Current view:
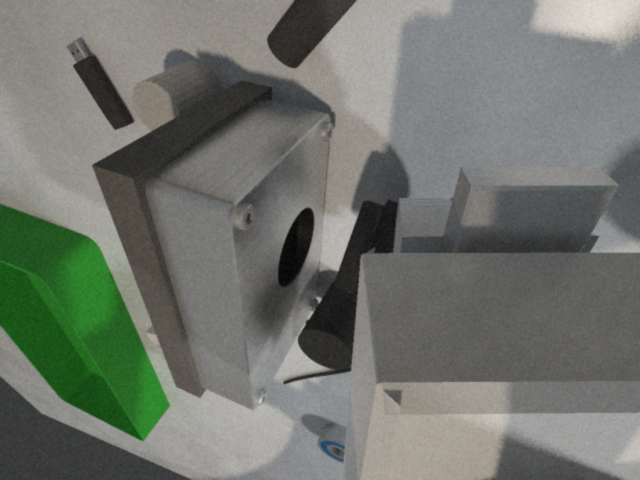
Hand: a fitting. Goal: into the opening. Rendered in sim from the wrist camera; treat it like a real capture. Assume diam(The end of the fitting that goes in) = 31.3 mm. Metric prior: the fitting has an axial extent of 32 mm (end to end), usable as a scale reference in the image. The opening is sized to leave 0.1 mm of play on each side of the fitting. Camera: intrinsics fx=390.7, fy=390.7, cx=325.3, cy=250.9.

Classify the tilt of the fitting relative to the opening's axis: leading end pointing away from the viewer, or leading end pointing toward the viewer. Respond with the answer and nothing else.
toward
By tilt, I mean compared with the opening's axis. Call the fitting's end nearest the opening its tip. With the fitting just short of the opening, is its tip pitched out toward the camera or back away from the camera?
Out toward the camera
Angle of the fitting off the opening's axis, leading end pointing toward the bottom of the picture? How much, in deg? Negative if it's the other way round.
-1
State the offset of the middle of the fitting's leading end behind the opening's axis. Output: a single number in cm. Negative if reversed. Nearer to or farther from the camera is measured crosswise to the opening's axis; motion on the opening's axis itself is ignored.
-1.31
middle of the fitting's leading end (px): (348, 242)
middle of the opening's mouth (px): (297, 248)
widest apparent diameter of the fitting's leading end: 88 px
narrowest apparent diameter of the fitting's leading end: 2 px
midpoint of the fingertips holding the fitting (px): (407, 259)
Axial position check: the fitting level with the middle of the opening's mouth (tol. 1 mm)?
no
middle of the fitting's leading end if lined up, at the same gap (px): (348, 265)
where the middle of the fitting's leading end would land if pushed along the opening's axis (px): (292, 224)
